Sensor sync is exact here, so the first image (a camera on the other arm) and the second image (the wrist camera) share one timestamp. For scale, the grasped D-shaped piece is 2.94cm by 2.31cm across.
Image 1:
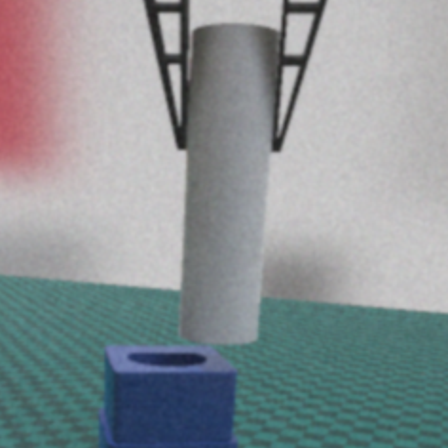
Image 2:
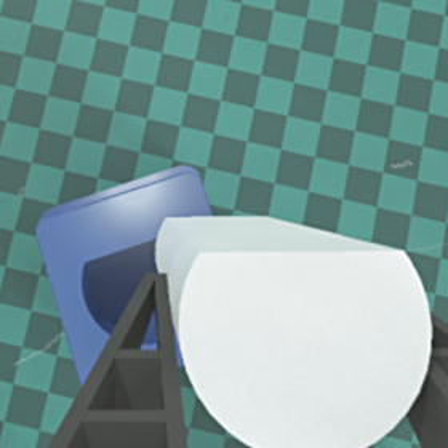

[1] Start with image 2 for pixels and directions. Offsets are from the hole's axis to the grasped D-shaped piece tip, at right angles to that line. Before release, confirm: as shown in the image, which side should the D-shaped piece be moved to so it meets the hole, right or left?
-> Left
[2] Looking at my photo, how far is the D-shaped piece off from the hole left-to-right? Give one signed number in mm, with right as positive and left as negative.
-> +18 mm
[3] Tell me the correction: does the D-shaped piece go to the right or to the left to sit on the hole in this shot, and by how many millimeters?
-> To the left, 18 millimeters
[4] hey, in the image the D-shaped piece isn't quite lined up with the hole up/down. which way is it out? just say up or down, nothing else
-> up
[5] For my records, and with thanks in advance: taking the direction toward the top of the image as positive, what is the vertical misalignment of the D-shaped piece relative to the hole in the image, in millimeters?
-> +7 mm
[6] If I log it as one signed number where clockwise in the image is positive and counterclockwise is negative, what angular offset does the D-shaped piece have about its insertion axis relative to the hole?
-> 18°
